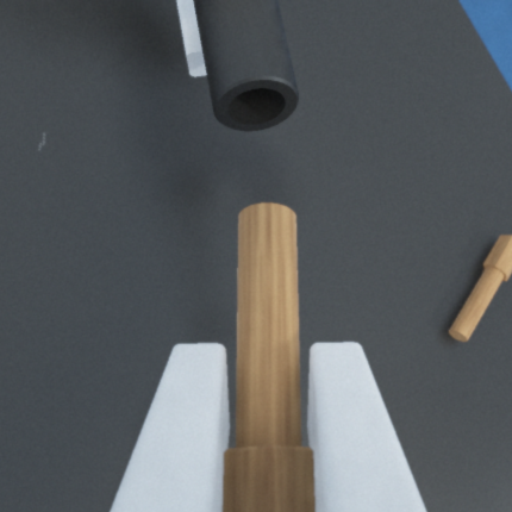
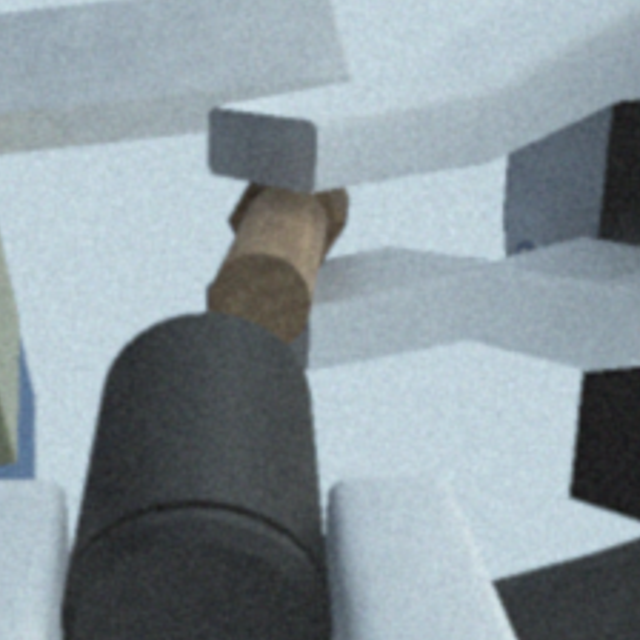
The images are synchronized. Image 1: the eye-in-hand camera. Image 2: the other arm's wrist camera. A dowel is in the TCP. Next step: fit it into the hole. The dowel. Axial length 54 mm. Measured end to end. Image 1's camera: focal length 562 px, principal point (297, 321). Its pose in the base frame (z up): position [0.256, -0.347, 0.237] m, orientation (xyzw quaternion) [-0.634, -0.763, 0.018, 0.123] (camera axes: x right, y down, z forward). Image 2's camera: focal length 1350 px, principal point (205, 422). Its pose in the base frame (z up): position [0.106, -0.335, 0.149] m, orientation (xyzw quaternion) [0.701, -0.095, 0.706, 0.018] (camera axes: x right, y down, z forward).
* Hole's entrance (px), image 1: (256, 107)
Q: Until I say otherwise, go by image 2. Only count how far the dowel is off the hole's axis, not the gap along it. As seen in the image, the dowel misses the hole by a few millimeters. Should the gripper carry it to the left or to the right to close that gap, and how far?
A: To the left, 4.0 mm
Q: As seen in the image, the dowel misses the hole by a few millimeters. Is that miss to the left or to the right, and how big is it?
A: To the right, 4.0 mm
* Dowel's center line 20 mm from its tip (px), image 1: (268, 341)
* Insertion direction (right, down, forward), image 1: [-0.19, -0.96, 0.23]
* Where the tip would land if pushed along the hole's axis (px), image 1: (242, 94)
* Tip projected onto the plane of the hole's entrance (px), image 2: (262, 433)
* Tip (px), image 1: (267, 218)
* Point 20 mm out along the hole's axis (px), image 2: (212, 290)
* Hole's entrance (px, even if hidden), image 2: (206, 405)
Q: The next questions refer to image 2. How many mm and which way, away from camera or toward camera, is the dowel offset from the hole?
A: 2.3 mm away from the camera.
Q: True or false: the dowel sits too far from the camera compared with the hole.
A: True
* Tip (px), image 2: (259, 303)
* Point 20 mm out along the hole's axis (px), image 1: (278, 213)
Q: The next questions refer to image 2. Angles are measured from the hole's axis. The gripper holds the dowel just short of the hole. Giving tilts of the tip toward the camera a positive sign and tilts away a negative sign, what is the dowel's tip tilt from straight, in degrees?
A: +10°
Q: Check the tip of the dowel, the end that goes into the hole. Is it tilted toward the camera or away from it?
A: Toward the camera
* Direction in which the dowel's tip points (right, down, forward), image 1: [-0.02, -0.94, 0.33]
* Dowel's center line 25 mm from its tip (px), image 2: (279, 243)
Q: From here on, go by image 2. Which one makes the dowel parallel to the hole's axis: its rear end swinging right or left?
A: Left
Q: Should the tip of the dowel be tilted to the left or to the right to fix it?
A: The tip should be tilted to the right.
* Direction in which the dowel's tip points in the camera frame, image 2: [-0.12, 0.33, -0.94]
